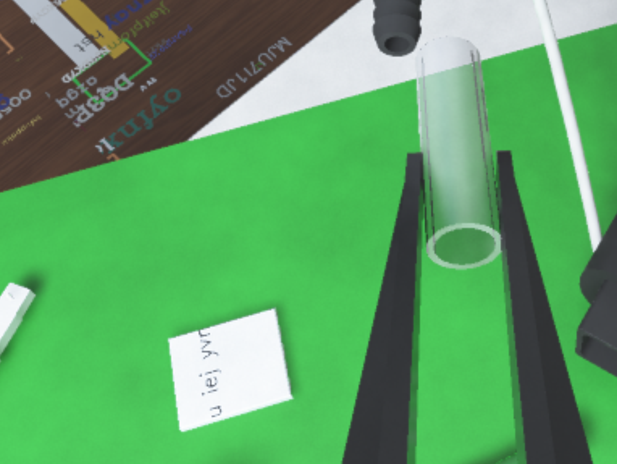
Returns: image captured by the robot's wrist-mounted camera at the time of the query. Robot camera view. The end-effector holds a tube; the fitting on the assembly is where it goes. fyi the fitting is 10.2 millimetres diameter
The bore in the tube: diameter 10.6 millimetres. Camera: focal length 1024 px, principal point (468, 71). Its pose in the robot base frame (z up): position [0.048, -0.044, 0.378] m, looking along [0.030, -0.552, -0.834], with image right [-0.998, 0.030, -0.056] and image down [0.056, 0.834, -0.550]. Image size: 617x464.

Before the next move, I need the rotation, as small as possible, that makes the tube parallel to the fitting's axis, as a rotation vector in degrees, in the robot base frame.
[-8, 0, -3]

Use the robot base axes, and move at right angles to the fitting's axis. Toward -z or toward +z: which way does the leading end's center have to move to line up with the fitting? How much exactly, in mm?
+z, 2.3 mm

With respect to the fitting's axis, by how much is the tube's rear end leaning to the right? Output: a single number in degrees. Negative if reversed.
2.6

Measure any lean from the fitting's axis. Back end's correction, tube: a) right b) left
b

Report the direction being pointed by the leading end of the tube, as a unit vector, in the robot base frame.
[0.06, -0.98, -0.20]

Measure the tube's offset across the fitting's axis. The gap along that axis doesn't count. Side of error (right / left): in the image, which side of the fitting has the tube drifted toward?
Right

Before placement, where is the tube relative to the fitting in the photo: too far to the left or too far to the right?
It's too far to the right.

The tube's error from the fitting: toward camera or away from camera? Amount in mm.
Away from camera, 1.3 mm.

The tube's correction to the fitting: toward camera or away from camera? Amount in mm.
Toward camera, 1.3 mm.

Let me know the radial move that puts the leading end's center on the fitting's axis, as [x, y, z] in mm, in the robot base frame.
[10.2, -0.2, 2.3]

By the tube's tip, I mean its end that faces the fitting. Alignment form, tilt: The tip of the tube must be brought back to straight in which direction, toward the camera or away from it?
The tip must be brought back 7.9° toward the camera.

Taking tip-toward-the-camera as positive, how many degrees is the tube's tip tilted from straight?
-7.9 degrees

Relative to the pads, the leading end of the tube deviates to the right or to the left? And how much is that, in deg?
left, 2.9°

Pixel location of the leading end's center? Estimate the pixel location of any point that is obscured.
(447, 59)

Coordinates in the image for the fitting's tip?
(396, 44)

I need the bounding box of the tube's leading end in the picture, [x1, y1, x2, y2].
[415, 35, 480, 82]

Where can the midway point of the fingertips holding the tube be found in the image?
(459, 164)

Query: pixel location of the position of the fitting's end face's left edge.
(377, 44)

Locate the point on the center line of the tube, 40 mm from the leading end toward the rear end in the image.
(462, 218)

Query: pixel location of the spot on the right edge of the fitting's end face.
(416, 44)

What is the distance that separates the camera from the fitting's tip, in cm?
20.7 cm

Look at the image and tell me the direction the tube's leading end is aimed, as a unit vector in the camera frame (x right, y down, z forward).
[-0.08, -0.70, 0.71]

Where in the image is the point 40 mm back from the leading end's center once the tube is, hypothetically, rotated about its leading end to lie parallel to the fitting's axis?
(451, 236)

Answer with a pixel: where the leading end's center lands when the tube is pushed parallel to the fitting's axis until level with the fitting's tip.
(447, 48)

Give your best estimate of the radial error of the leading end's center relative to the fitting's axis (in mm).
10.4 mm
